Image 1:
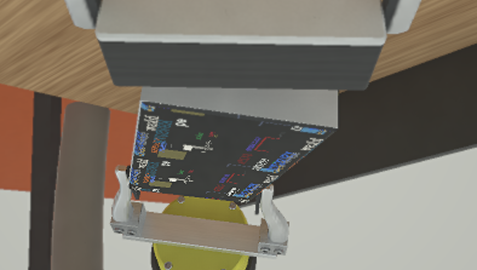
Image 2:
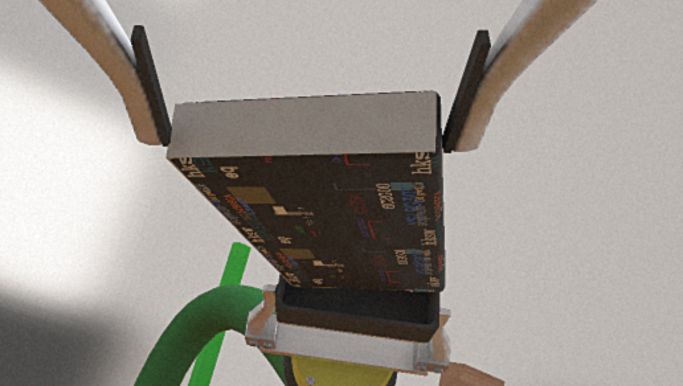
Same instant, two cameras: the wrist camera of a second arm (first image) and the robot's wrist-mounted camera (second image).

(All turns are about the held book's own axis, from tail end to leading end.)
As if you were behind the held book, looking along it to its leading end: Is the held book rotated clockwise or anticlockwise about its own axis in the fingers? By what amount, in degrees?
clockwise, 3°
